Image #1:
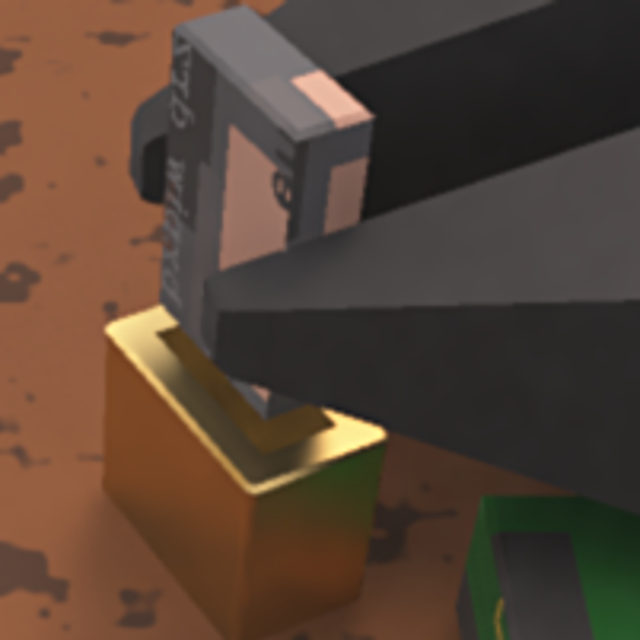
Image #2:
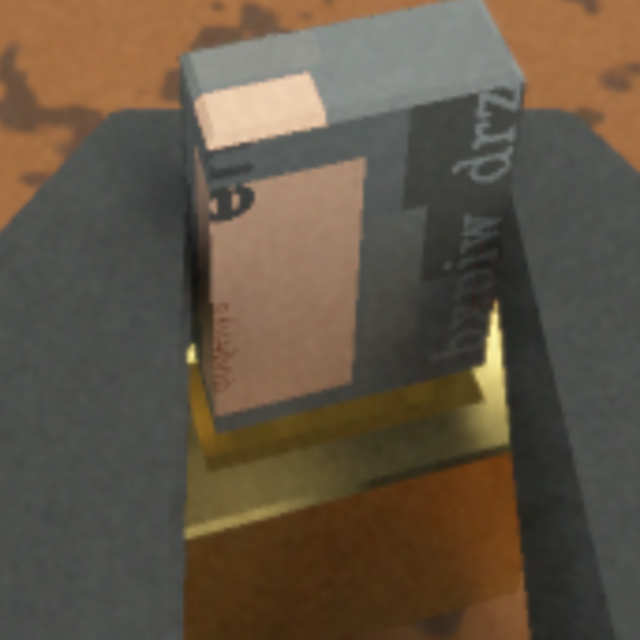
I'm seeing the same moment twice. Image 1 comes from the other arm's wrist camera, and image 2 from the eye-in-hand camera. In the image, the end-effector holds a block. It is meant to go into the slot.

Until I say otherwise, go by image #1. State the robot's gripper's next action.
It's lined up and straight, so push it straight in.

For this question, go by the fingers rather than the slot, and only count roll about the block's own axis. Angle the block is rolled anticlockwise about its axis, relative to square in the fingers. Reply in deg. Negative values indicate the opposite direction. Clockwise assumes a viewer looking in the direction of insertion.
15
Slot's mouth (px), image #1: [244, 378]
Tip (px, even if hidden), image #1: [244, 353]
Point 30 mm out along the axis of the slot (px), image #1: [277, 41]
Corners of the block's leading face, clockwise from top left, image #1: [167, 310], [222, 290], [324, 398], [266, 419]
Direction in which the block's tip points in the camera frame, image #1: [-0.02, 0.63, 0.78]
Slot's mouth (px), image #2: [331, 382]
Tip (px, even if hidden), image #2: [336, 356]
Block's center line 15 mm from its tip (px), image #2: [344, 196]
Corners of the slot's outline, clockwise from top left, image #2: [180, 364], [444, 300], [486, 401], [208, 473]
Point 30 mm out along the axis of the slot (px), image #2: [349, 38]
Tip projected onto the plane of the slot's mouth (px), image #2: [334, 380]
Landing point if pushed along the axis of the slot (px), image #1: [241, 377]
